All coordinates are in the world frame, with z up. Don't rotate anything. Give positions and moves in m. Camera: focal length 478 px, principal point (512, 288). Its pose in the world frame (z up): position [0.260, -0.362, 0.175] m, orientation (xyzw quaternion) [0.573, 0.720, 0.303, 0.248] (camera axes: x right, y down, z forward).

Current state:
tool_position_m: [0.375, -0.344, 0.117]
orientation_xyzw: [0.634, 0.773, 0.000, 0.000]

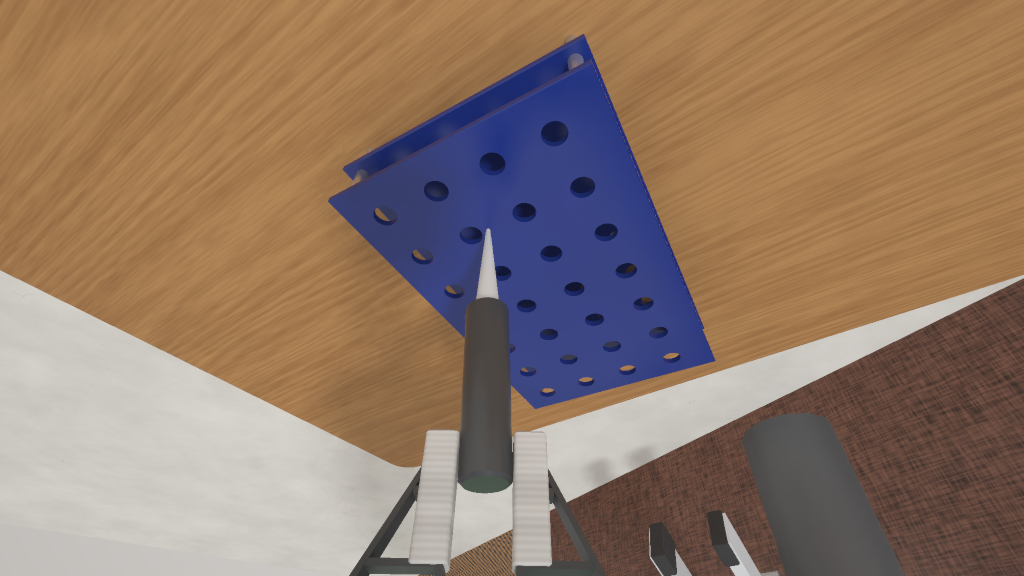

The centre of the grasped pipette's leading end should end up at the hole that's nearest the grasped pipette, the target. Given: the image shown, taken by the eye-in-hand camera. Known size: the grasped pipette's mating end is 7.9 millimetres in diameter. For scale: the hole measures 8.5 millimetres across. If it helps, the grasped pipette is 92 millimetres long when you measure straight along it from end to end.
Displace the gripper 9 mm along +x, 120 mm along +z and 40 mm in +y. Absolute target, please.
[0.384, -0.304, 0.237]
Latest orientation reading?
[0.634, 0.773, 0.000, 0.000]
